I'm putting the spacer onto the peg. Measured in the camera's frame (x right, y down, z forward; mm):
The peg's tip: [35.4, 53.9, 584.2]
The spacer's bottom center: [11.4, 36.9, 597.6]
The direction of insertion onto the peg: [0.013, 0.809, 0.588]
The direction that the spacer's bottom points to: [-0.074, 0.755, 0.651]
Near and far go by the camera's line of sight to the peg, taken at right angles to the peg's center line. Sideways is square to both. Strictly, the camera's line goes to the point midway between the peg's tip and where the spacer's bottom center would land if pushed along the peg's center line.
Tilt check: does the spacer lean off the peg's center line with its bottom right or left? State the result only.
Left
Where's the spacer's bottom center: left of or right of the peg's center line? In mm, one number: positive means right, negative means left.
-24.8
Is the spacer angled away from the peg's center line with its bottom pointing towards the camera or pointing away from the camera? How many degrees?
4.5° away
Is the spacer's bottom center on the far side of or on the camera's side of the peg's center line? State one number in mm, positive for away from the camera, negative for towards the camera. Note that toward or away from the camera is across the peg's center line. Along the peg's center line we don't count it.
+19.9
